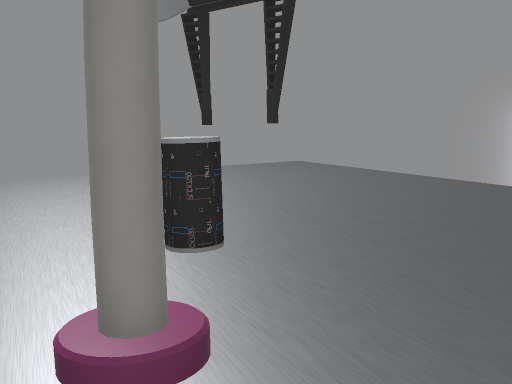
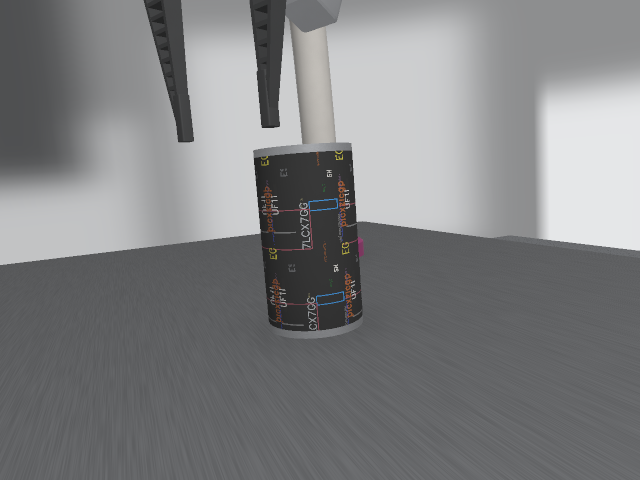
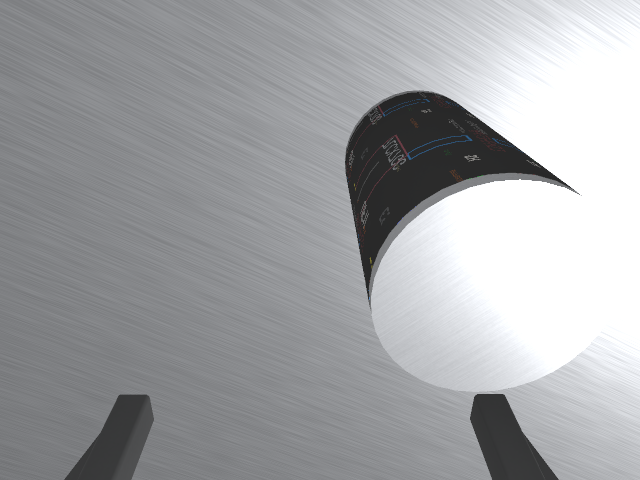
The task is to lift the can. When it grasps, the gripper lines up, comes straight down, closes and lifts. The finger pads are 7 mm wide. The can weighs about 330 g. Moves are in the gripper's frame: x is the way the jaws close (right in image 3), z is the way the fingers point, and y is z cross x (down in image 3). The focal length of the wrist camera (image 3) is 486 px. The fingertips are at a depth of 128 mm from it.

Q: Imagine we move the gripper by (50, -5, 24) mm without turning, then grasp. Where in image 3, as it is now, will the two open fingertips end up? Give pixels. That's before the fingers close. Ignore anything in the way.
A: (338, 333) and (612, 333)

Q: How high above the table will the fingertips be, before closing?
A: 111 mm

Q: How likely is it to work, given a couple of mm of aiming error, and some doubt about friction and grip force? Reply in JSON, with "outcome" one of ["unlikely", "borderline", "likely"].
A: {"outcome": "borderline"}
